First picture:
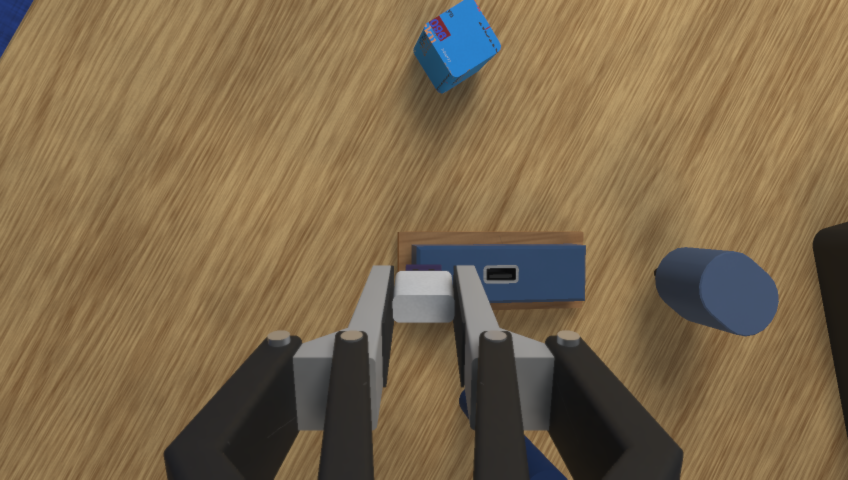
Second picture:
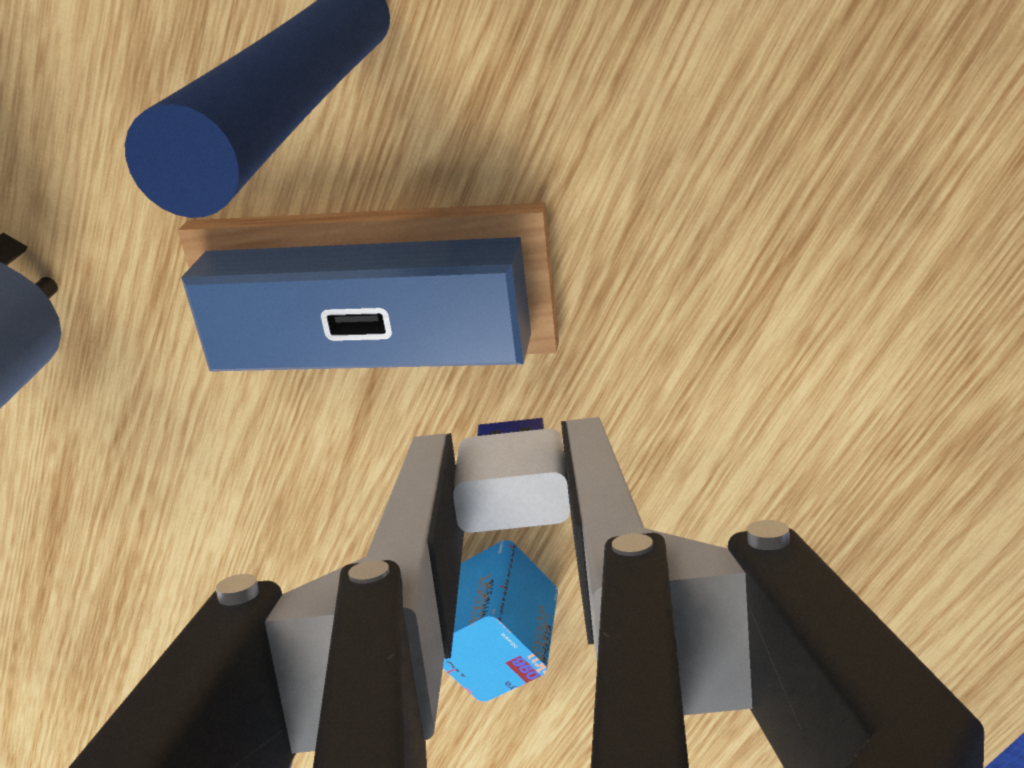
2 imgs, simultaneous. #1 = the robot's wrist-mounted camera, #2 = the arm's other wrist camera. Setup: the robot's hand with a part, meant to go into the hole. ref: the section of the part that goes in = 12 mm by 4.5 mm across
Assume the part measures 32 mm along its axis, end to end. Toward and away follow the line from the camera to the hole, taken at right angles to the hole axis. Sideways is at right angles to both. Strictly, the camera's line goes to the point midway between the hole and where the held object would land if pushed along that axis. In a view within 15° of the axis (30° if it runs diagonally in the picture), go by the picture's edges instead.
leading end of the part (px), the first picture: (423, 270)
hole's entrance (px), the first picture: (501, 274)
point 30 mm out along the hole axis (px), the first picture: (526, 282)
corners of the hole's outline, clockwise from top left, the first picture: (486, 268), (515, 267), (515, 280), (486, 280)
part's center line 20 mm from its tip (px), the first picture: (423, 292)
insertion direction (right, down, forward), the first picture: [-0.17, -0.05, 0.99]
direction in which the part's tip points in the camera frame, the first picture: [0.00, -0.29, 0.96]
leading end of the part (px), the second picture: (511, 432)
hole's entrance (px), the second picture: (356, 324)
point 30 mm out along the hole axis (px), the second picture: (314, 399)
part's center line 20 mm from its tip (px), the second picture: (511, 472)
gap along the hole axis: 34.0 mm
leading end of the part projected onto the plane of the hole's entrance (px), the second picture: (533, 341)
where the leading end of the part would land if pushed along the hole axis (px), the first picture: (409, 262)
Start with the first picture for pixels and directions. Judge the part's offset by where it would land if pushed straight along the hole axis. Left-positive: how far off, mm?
38.1 mm
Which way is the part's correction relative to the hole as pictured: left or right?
Right
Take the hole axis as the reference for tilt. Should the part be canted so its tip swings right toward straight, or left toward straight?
Left
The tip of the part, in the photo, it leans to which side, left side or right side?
right
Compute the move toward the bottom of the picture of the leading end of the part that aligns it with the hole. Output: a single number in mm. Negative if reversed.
5.5
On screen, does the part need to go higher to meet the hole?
No
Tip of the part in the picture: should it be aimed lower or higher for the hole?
lower
